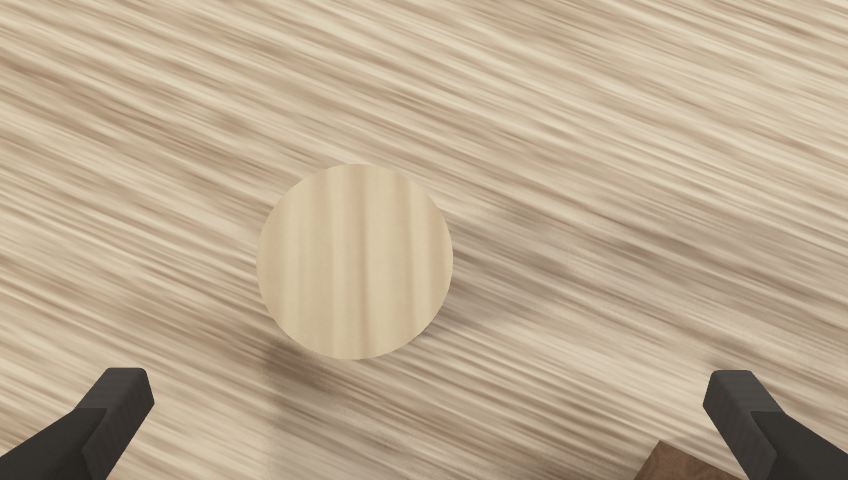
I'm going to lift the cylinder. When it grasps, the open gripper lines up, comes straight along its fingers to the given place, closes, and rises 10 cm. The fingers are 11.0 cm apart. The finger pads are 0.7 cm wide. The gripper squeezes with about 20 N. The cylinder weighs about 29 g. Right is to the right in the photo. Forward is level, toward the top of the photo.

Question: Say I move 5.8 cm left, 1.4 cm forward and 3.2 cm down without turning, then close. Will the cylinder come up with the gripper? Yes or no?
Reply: No
